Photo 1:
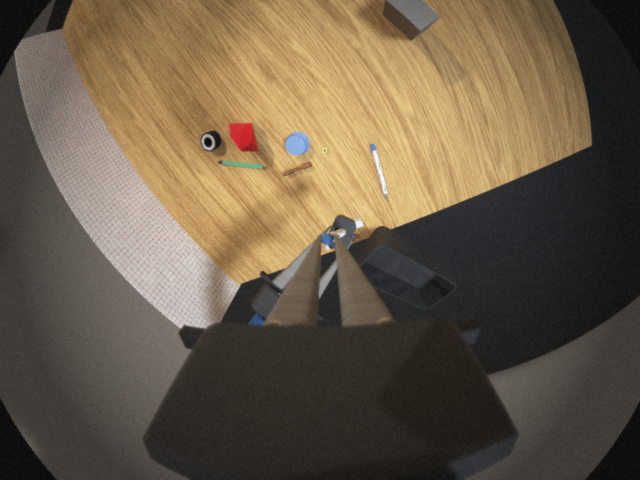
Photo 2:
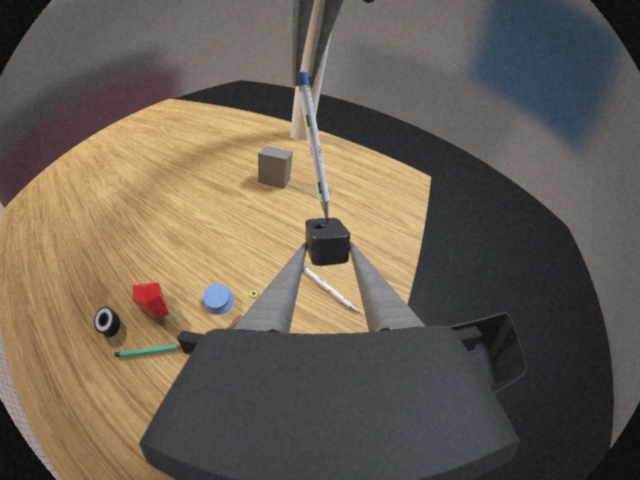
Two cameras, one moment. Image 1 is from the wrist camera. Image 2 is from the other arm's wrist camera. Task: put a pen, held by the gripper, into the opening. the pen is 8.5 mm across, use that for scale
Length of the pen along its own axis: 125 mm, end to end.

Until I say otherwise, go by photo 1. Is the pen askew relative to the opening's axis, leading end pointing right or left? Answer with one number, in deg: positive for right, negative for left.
6

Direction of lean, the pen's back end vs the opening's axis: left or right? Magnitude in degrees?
left, 6 degrees

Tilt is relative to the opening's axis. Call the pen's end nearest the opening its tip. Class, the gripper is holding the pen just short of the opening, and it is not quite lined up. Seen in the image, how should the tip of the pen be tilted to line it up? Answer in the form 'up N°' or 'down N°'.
up 8°

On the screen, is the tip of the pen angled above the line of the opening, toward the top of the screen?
No

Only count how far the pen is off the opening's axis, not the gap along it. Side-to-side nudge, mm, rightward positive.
-9 mm

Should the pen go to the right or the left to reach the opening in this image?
The left
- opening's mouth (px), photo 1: (337, 231)
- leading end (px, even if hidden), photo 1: (344, 231)
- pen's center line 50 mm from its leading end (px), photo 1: (339, 233)
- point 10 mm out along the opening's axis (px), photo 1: (336, 233)
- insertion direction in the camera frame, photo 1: [0.11, -0.22, 0.97]
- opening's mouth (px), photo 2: (319, 226)
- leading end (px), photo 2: (328, 223)
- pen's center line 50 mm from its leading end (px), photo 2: (317, 163)
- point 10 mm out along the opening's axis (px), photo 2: (319, 214)
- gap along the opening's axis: 0 mm
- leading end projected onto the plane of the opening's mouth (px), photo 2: (328, 224)
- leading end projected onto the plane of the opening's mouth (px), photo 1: (344, 231)
